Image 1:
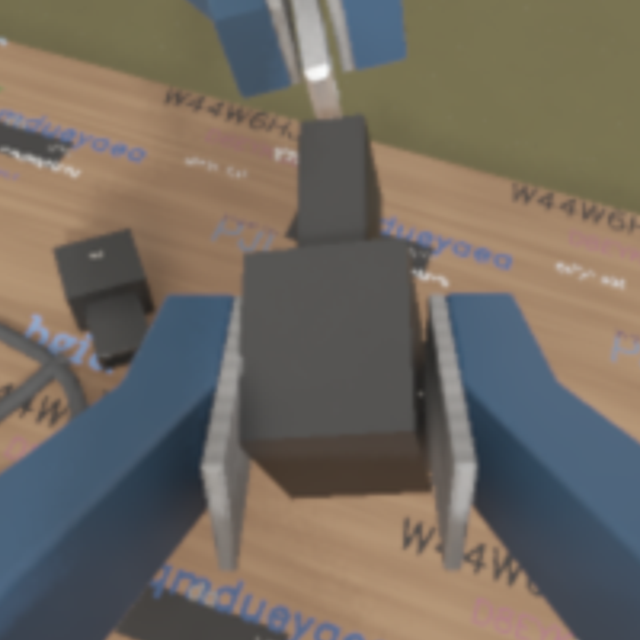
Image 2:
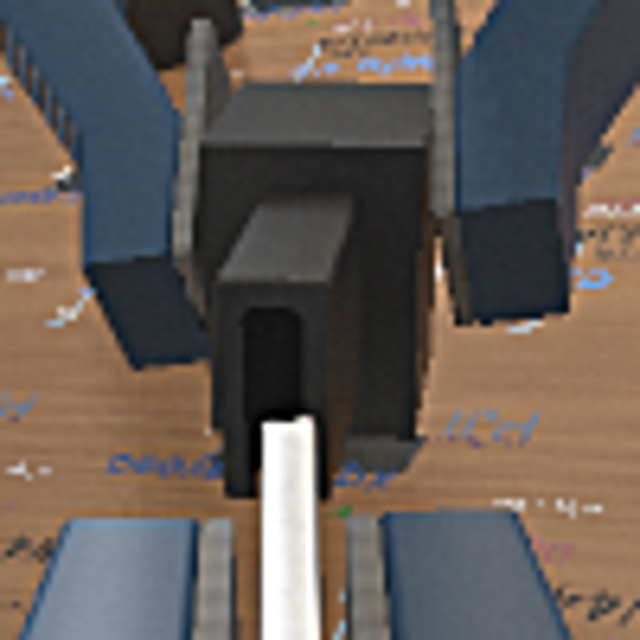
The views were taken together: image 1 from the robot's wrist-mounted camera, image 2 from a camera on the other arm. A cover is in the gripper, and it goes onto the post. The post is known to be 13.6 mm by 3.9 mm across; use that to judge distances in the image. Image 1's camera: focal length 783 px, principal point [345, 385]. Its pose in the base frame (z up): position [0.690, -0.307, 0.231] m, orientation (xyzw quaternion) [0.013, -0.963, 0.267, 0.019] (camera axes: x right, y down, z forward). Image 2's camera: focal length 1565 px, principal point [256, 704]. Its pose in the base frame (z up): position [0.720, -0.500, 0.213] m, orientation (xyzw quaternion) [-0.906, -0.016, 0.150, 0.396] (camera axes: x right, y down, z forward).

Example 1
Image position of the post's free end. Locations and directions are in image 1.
[326, 107]
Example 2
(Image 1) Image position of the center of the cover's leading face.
[343, 160]
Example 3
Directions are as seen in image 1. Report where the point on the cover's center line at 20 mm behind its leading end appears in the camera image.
[343, 282]
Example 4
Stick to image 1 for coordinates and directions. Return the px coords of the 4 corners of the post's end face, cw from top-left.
[309, 78], [326, 74], [341, 134], [325, 138]
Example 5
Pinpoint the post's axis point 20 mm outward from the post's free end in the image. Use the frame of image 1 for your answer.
[343, 208]
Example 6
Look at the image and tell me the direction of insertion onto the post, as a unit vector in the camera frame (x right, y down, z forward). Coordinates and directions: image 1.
[-0.14, -0.88, 0.46]
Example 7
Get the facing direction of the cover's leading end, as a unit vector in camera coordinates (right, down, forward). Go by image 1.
[0.00, -0.93, 0.37]
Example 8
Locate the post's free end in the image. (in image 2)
[290, 496]
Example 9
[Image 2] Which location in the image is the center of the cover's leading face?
[273, 396]
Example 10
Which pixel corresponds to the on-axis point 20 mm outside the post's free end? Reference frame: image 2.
[288, 371]
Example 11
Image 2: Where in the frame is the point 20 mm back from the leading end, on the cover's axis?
[307, 308]
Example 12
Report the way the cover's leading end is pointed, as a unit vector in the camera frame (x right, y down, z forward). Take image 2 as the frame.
[-0.16, 0.56, -0.81]
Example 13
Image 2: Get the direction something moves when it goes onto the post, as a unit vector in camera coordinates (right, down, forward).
[-0.01, 0.63, -0.78]
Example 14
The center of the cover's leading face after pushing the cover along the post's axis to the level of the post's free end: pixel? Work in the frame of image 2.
[273, 478]
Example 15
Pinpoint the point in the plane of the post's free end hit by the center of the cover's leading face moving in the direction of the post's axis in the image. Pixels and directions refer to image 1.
[331, 98]
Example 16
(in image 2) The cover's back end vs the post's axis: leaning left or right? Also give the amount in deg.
9° right
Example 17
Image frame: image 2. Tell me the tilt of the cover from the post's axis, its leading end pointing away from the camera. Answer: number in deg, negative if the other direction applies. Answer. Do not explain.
-5
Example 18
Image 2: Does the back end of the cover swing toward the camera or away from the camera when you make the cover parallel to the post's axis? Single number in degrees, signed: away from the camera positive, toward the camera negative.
-5
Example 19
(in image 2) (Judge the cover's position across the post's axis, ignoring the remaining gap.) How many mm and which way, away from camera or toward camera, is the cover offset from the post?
1.5 mm toward the camera.
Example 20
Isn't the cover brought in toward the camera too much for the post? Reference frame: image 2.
Yes
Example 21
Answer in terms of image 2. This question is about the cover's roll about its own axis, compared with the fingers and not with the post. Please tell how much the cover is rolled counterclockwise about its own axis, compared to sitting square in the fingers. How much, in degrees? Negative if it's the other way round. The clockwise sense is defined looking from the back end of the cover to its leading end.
10
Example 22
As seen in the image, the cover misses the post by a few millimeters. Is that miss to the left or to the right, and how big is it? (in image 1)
To the right, 1.1 mm
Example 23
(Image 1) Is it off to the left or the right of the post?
right
